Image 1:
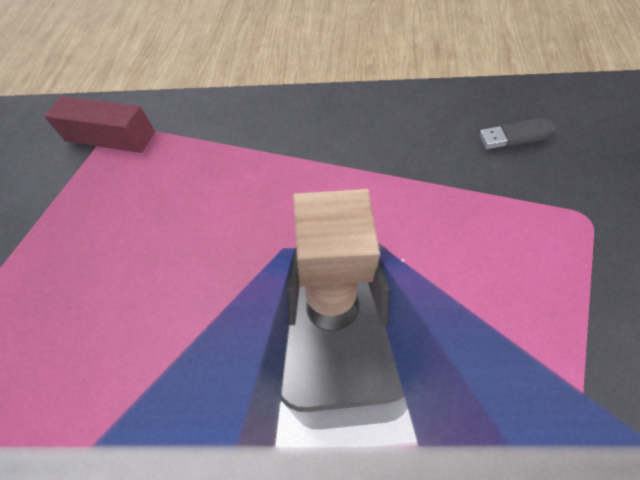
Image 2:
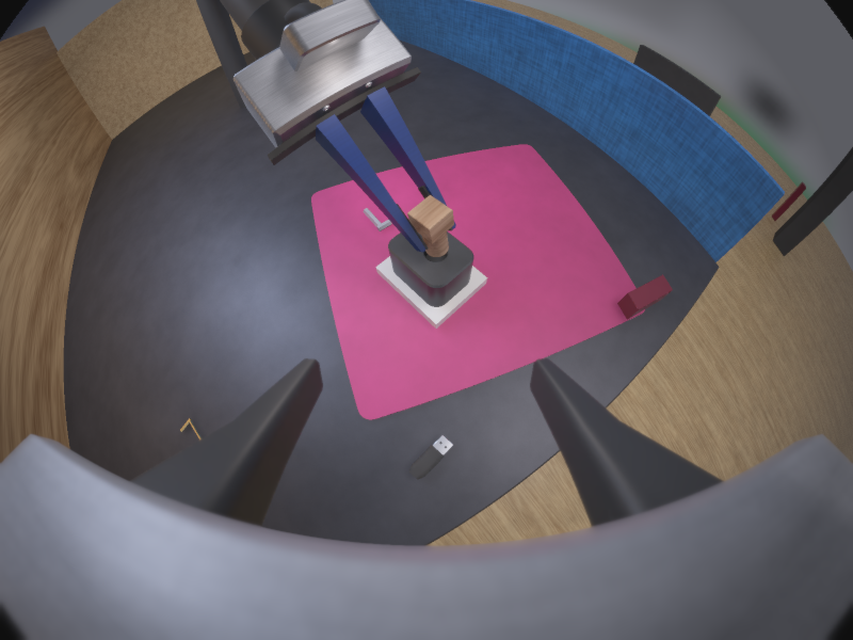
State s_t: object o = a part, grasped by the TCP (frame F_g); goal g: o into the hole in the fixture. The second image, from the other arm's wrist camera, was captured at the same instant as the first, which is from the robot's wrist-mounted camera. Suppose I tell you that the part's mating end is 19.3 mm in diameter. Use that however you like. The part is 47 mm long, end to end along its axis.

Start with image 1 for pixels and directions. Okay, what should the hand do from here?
Tilt the part's upper end 7 degrees to the left and 2 degrees further from the camera, pivoting on its bottom. Move the part 1.6 mm nearer to the camera. Then push it straight in.
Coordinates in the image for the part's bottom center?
(330, 291)
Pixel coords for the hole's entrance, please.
(332, 305)
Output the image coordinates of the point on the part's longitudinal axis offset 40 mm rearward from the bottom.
(334, 235)
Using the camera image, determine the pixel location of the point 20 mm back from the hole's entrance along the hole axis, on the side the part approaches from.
(327, 282)
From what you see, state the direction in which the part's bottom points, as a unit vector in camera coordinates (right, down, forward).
[0.00, 0.51, 0.86]
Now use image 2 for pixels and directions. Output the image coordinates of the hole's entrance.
(435, 251)
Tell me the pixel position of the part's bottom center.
(436, 247)
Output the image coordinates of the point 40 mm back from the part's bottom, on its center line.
(431, 217)
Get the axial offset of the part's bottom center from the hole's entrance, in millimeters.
8.6 mm
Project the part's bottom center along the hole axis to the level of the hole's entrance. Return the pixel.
(436, 253)
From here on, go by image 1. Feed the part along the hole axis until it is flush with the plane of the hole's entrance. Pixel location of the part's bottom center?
(333, 301)
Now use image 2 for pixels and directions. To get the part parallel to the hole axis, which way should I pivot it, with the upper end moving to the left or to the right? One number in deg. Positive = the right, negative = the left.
6
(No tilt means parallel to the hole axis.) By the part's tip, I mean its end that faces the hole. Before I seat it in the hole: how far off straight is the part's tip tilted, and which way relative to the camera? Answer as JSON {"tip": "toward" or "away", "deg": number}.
{"tip": "away", "deg": 4}
